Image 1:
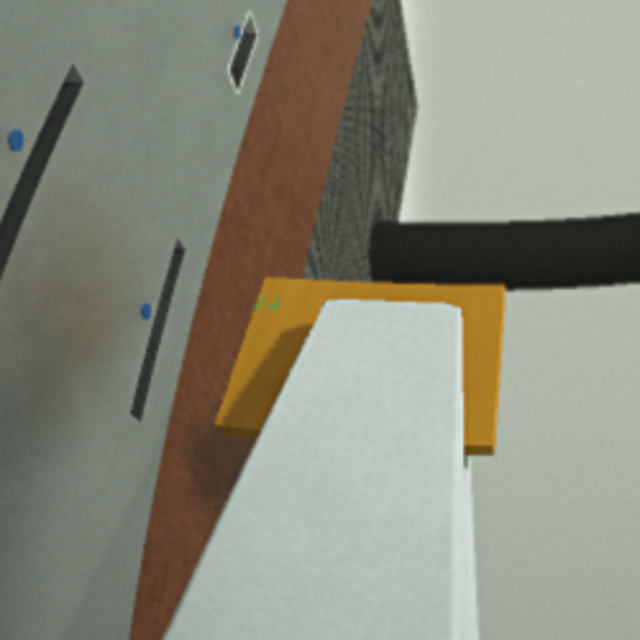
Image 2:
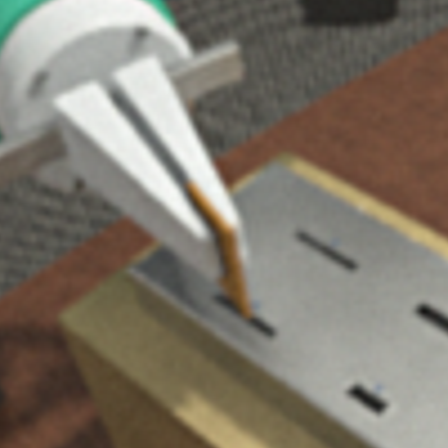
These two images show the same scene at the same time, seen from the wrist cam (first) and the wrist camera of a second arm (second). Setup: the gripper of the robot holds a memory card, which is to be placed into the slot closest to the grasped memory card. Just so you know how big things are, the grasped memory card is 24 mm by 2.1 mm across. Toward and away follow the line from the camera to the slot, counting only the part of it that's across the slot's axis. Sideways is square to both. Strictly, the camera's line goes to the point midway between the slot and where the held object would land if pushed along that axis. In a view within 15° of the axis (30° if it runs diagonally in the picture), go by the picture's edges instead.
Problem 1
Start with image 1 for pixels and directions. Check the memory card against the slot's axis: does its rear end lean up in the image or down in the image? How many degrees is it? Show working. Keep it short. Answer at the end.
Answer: Leading end at (242,351)
30 mm back along its center line: (483,365)
If it were straight, that would be at (483,366)
The difference has a component of 1.0 px up in the image
At about 8.32 px/mm, that's 1.0 / 8.32 = 0.1 mm
Its rear end leans asin(0.1 / 30) = 0° that way
Answer: 0°

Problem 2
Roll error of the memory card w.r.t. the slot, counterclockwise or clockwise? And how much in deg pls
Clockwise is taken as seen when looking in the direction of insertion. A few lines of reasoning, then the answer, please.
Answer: Across its leading end, its midline runs from (216,429) to (266,282)
Matched to the slot, that would run from (225,441) to (260,268)
So it's rolled about 15° clockwise
Answer: clockwise, 15°

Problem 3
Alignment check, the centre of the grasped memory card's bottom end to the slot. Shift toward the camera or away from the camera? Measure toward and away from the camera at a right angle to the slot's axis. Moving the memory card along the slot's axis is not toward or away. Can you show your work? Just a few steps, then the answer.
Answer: Image 1: leading end at (242,351), slot at (158,327)
Image 2: leading end at (229,292), slot at (244,314)
Let g be the gap along the axis, d the offset away from image 1's camera, and s the offset downward in image 1
s ≈ 1.8 mm
In image 1 it looks 10.7 mm out along the axis: 0.89 g + 0.45 d = 10.7
In image 2 it looks 7.0 mm out along the axis: 0.69 g - 0.6 d + 0.4 s = 7.0
Solving: g = 10.9 mm, d = 2.1 mm
Answer: toward

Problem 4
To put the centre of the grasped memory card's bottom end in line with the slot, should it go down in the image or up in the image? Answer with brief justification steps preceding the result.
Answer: Leading end at (242,351), slot at (158,327)
Gap along the axis ≈ 10.9 mm
Pushed straight in, it lands at (164,342)
Its miss has a component of 14.3 px down in the image
Scale that way ≈ 7.78 px/mm
Offset = 14.3 / 7.78 = 1.8 mm
Answer: up
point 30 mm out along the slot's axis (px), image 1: (389,347)
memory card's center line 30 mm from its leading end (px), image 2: (210,211)
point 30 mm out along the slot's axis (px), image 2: (226,238)
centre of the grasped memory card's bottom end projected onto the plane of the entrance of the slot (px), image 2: (235,318)

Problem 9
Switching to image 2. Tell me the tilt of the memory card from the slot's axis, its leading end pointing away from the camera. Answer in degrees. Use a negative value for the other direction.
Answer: 0
